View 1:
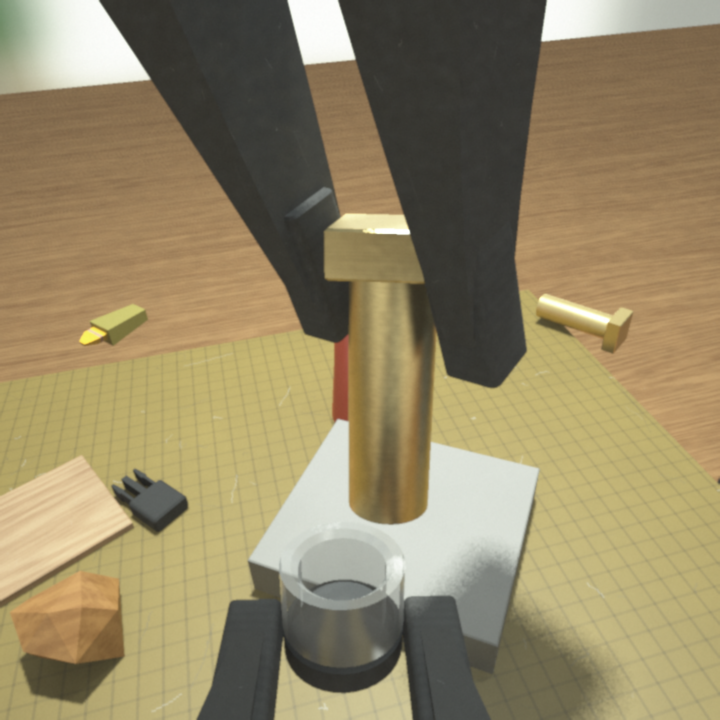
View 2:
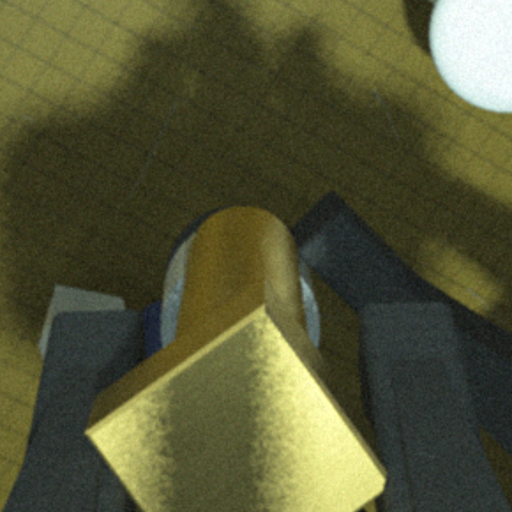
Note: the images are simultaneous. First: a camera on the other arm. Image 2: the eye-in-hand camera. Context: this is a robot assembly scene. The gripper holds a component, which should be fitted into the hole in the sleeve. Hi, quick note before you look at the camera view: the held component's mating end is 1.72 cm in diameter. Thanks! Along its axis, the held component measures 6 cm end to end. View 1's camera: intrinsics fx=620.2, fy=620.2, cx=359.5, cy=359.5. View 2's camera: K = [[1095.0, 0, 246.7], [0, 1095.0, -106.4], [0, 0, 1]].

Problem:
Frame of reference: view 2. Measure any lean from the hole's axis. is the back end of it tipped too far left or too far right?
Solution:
left
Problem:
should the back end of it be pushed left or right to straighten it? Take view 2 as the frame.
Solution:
right
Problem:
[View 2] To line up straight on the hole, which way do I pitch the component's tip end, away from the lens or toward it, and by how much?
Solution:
Toward the lens, 3°
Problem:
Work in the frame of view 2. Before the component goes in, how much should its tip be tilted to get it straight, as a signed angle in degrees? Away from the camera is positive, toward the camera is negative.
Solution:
-3°
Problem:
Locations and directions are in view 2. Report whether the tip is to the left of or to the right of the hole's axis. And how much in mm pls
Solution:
1.2 mm right
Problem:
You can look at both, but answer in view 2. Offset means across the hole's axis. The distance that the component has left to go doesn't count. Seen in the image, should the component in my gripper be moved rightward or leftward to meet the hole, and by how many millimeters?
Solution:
Leftward, 1.2 mm
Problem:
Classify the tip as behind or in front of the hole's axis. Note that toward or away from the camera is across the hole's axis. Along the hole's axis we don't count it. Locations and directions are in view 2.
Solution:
in front
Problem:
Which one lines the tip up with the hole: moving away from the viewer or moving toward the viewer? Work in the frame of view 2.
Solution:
away
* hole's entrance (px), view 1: [342, 561]
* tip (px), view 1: [388, 501]
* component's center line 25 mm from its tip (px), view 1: [390, 395]
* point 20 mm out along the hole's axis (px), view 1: [341, 480]
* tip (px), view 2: [243, 261]
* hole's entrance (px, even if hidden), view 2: [240, 329]
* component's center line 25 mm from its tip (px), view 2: [241, 324]
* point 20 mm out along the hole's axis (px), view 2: [245, 391]
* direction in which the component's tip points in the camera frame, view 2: [0.00, 0.00, 1.00]
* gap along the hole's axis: 7.5 mm
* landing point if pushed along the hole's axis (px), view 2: [241, 243]
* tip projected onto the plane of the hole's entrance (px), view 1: [387, 529]
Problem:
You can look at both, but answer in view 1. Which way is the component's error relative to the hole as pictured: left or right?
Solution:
Right
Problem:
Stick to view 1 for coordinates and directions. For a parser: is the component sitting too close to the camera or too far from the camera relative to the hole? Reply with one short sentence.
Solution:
It is too far from the camera.
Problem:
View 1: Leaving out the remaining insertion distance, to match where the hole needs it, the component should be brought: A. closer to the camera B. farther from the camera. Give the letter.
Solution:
A
